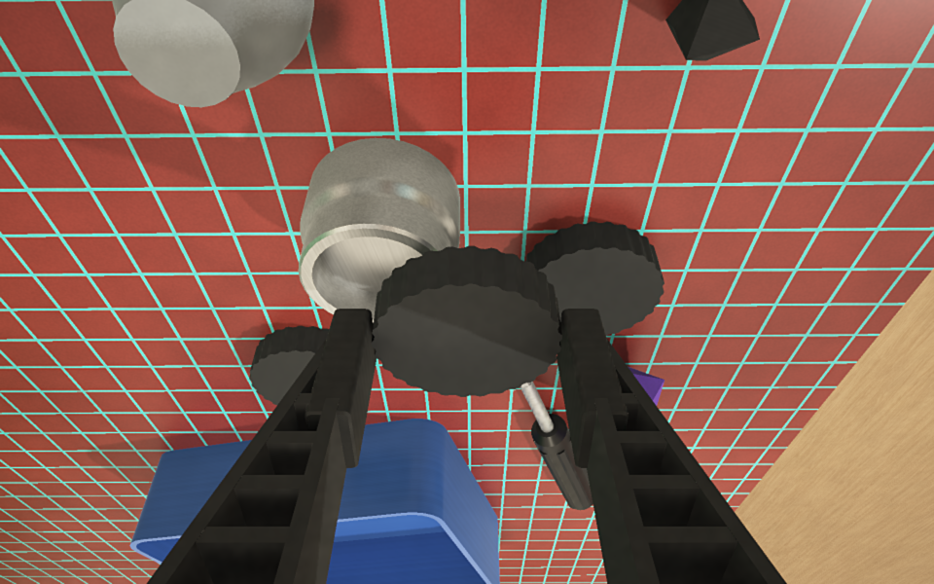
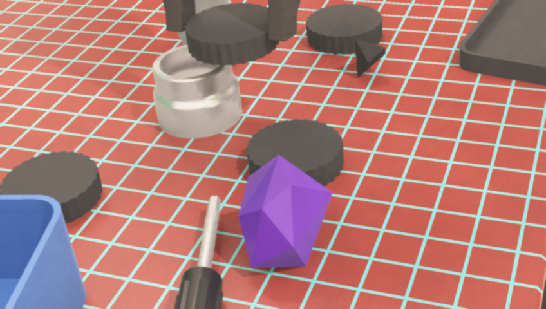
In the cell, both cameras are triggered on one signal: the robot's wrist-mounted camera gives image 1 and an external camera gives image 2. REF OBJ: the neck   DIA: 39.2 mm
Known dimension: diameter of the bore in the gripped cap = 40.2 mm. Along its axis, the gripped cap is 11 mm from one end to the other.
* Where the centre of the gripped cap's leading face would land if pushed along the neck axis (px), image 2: [236, 63]
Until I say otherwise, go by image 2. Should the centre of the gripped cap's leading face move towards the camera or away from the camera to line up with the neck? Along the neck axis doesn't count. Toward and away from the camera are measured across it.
Away
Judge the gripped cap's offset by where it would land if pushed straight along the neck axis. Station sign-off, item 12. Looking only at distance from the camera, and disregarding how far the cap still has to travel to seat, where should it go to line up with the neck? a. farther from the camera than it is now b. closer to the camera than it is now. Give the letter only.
a
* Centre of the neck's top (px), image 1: [375, 281]
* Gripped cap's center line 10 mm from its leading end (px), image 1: [466, 343]
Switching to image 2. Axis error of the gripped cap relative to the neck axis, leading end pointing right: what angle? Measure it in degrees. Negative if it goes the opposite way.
0
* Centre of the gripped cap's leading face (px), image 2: [233, 43]
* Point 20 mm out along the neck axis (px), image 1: [366, 344]
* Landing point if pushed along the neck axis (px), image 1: [466, 276]
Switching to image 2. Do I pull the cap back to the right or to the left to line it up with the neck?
left
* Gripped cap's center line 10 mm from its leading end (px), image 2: [231, 24]
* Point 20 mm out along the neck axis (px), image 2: [185, 24]
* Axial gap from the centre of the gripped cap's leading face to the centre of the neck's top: 11.0 mm
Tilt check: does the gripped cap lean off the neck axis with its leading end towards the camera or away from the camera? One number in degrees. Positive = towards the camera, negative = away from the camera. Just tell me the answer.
0
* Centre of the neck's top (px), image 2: [191, 61]
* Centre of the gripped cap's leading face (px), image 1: [466, 310]
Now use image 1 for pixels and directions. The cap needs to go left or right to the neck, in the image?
Left
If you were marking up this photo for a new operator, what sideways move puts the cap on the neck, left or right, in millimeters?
Left, 23.4 mm
